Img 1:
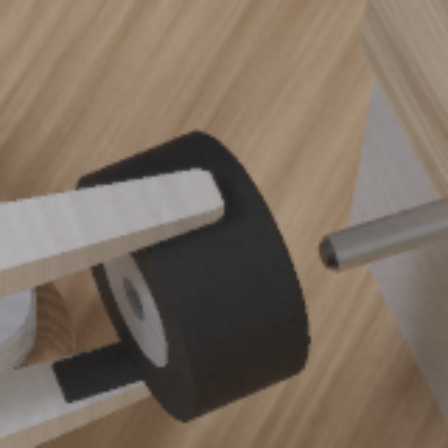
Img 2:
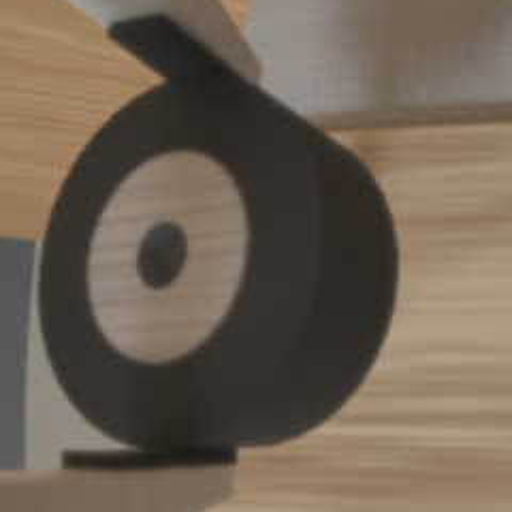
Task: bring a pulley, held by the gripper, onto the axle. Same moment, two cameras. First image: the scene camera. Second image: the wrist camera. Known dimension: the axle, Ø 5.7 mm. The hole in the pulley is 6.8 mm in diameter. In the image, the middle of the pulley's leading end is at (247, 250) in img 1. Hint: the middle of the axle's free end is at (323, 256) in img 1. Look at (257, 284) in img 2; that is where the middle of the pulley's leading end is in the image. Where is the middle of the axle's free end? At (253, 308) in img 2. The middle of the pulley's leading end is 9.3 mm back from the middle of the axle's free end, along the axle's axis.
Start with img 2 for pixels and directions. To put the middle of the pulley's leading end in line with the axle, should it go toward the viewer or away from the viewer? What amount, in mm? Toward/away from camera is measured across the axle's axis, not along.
away, 4.5 mm
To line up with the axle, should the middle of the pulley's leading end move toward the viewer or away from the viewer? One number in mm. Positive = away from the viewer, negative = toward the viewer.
+4.5
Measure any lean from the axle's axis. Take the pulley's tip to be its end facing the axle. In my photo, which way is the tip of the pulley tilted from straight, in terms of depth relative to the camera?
Toward the camera
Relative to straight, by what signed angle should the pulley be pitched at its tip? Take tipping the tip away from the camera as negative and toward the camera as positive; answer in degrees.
-6°
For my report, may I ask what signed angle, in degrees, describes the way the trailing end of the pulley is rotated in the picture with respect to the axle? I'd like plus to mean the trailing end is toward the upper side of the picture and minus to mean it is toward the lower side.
-2°
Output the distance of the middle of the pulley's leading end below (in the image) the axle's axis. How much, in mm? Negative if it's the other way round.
-2.9
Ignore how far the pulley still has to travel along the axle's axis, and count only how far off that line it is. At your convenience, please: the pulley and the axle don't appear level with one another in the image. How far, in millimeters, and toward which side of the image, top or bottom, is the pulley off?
Toward the top, 2.9 mm
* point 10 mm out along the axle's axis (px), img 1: (257, 276)
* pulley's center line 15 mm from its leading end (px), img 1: (154, 289)
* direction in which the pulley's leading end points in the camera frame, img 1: [0.91, -0.35, 0.20]
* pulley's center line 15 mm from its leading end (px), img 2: (181, 261)
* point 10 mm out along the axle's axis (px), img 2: (216, 296)
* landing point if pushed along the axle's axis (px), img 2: (289, 296)
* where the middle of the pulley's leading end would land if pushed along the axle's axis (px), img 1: (308, 231)
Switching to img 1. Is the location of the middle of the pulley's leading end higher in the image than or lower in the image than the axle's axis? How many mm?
higher, 4.0 mm
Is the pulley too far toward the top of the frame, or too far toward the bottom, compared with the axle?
Too far toward the top
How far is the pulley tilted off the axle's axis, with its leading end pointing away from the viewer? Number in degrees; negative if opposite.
+3
